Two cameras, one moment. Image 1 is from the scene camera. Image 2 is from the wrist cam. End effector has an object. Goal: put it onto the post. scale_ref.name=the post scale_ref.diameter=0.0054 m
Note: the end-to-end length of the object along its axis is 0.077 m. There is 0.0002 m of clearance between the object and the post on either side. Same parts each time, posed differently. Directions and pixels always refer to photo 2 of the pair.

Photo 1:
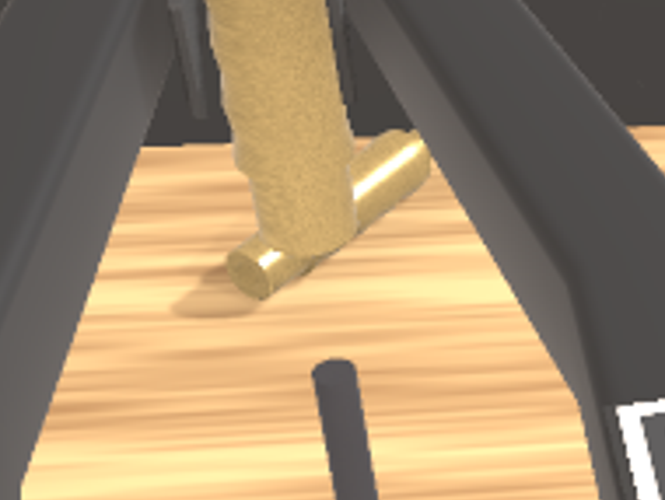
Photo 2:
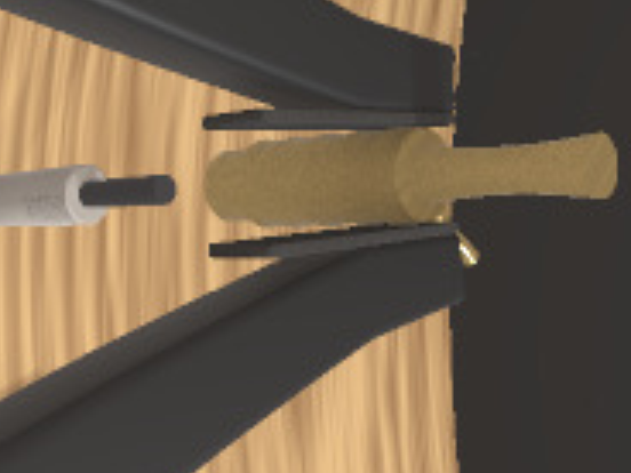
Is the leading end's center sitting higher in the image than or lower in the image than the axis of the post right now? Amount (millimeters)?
Lower, 0.1 mm
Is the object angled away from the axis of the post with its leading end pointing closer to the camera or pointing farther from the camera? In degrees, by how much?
0 deg
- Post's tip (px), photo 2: [165, 189]

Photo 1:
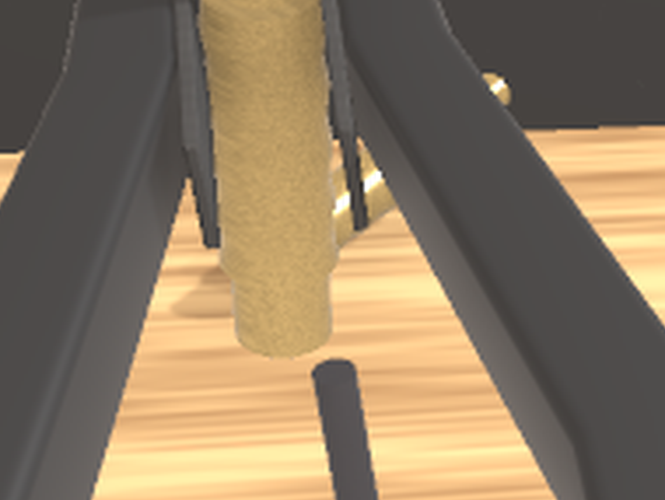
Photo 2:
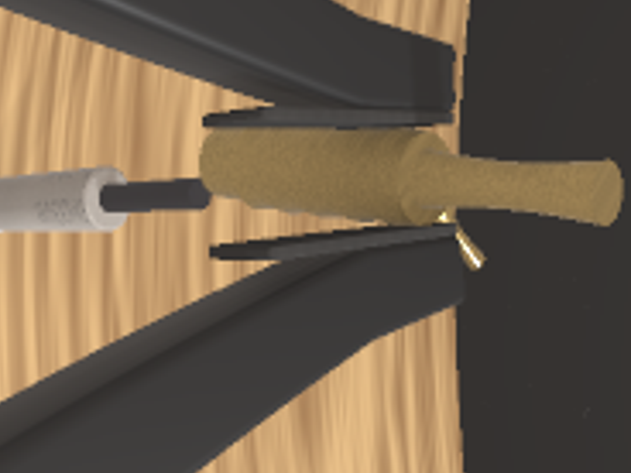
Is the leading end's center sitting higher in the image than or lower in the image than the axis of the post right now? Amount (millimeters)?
Higher, 4.9 mm
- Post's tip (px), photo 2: [200, 193]

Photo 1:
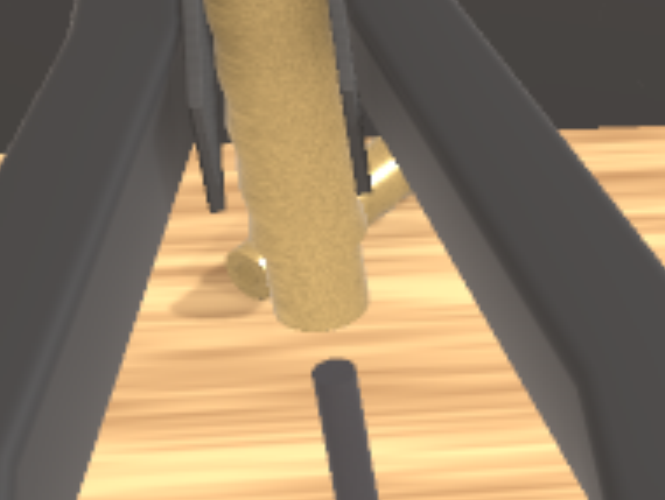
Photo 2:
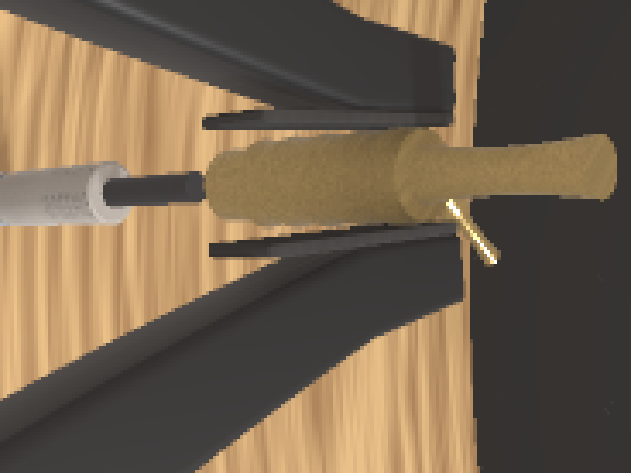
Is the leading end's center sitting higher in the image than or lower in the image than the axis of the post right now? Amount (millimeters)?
0.0 mm
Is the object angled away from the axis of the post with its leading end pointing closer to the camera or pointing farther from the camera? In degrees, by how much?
0 deg
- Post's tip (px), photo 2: [197, 187]
